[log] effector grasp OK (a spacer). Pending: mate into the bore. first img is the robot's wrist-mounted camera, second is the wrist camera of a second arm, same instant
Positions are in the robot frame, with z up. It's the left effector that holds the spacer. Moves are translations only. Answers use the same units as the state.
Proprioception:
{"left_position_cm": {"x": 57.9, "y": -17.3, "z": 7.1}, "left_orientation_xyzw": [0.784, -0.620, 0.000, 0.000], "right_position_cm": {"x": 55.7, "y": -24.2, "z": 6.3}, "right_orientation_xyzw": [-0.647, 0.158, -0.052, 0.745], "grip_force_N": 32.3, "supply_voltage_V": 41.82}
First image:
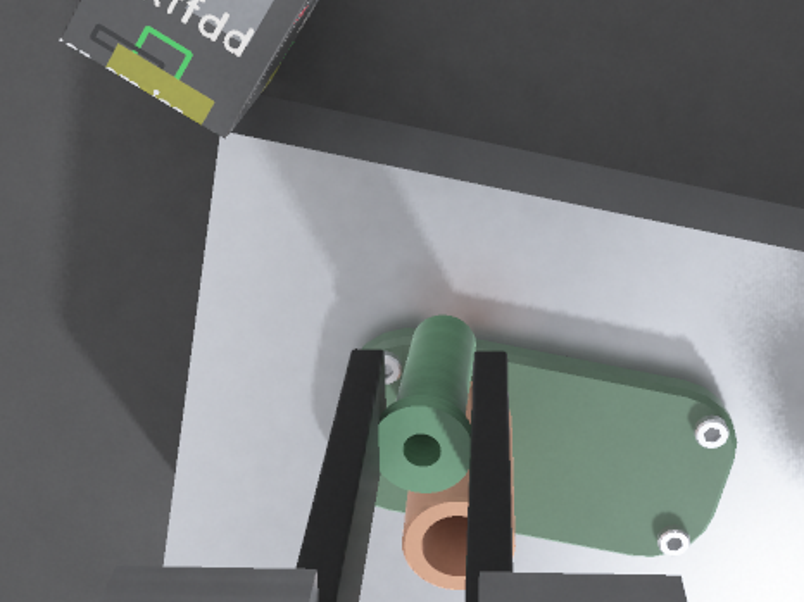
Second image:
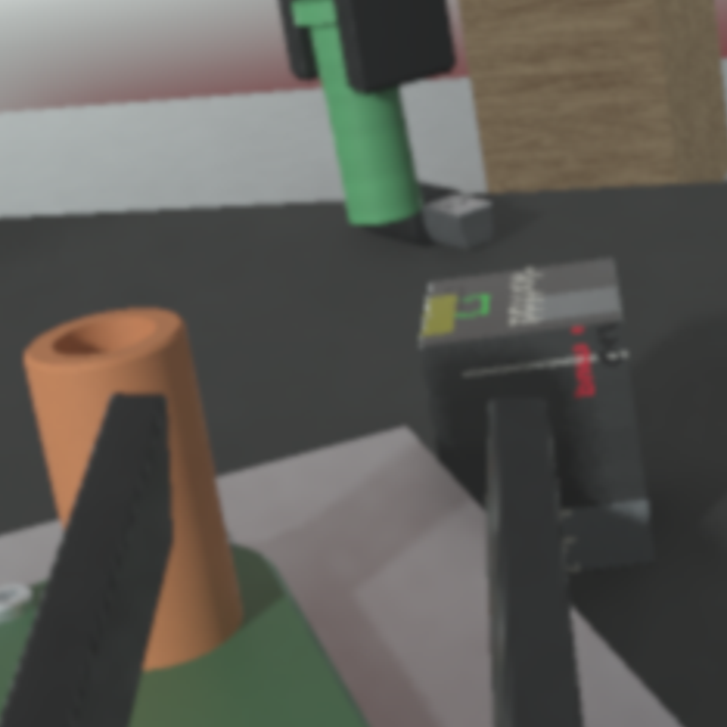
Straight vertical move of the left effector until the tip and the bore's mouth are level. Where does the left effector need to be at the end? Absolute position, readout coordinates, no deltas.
{"x": 57.9, "y": -17.3, "z": 6.8}
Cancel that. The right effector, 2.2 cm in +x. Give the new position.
{"x": 57.9, "y": -24.2, "z": 6.3}
